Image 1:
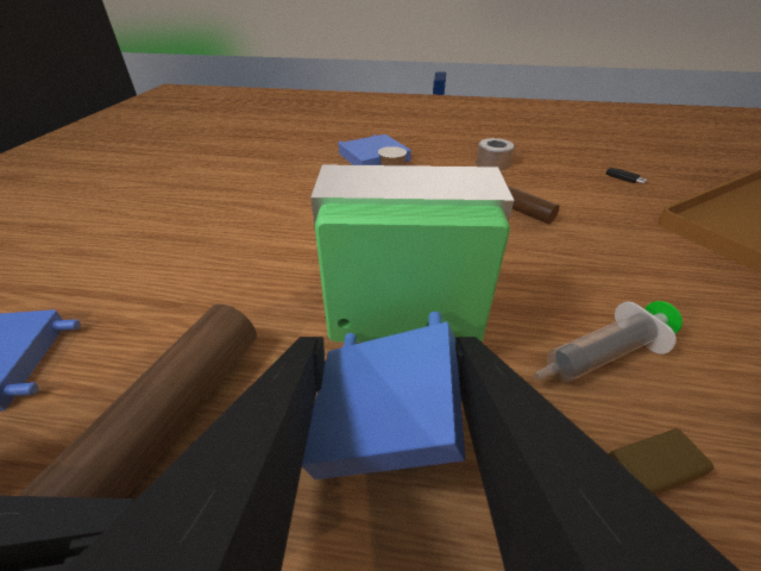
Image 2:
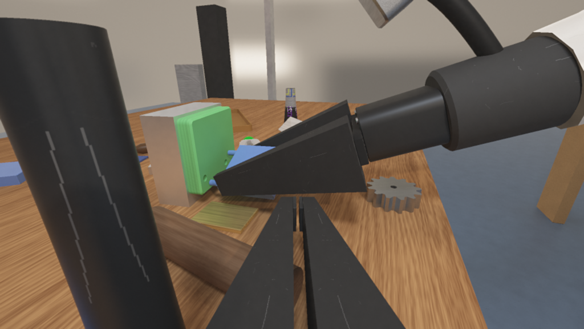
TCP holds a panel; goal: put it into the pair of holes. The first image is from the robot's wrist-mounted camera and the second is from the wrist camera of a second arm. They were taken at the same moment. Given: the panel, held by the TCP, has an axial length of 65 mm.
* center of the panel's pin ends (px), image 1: (391, 326)
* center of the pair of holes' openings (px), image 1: (388, 324)
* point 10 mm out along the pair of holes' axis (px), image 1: (387, 340)
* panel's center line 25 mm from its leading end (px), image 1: (387, 368)
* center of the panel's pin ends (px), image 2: (220, 166)
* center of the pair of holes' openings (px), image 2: (216, 169)
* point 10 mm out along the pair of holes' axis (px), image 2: (225, 170)
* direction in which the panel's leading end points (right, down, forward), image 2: [-0.96, -0.07, 0.28]
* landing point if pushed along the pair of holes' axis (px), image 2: (216, 166)
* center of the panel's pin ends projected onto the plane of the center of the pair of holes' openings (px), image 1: (391, 320)

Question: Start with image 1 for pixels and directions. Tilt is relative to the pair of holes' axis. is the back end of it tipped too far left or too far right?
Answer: left

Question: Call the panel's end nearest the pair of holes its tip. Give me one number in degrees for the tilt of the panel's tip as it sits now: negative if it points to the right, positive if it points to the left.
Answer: -4°

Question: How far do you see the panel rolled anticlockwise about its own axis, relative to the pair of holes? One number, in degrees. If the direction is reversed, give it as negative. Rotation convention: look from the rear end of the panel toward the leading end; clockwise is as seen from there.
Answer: 24

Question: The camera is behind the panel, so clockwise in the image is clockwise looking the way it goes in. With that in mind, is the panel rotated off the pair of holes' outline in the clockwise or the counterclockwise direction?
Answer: It's rotated off in the counterclockwise direction.

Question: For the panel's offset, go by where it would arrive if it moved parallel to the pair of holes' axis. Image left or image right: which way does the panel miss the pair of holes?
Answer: Image right

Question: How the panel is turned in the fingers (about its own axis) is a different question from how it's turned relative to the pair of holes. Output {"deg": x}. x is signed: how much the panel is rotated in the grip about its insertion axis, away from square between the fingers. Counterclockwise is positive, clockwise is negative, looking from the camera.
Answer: {"deg": 24}

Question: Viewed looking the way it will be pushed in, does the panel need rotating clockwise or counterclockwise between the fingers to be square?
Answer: clockwise

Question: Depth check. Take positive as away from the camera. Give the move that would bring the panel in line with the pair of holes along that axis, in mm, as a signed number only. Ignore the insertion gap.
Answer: +2.7

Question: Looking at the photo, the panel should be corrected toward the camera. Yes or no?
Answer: No

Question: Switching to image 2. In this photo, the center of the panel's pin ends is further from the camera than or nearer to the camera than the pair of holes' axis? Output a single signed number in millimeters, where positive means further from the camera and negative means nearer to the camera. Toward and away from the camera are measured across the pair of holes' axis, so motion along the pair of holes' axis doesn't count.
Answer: 0.4
